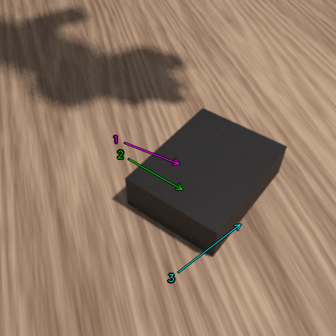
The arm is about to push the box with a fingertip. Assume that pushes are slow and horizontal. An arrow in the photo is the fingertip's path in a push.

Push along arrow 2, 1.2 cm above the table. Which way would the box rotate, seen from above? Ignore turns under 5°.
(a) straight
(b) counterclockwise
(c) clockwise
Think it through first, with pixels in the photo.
The push goes from (128, 159) to (182, 189).
In the photo, it goes mostly right.
The center of mass is at (207, 175).
The push's line passes below the center of mass.
Pushing right, below the center of mass, turns it counterclockwise.
Answer: b
